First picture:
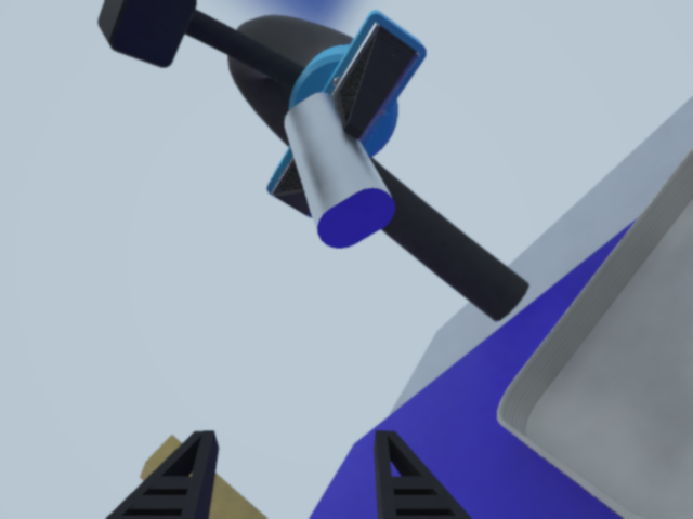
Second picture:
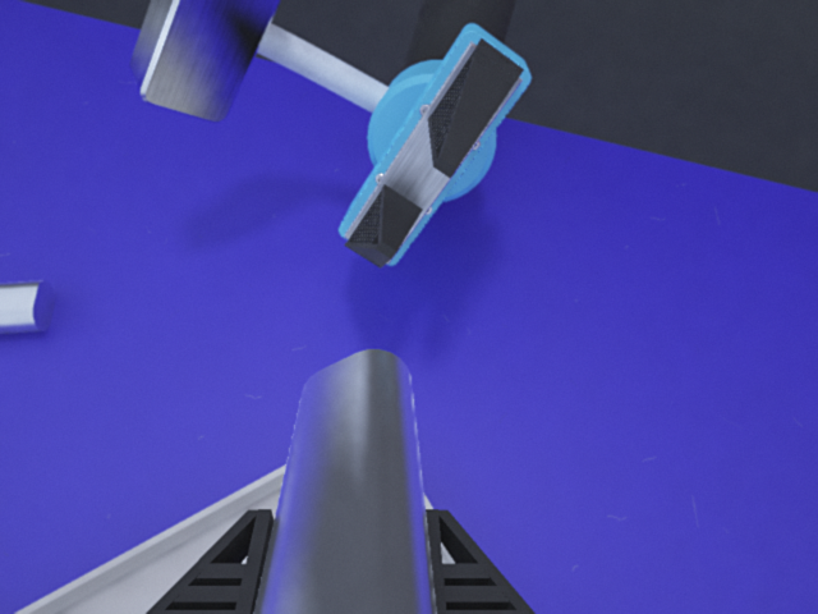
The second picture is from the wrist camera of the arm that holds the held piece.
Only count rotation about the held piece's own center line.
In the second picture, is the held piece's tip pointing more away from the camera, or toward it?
away

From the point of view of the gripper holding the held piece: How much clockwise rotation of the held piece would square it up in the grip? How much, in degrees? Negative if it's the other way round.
+27
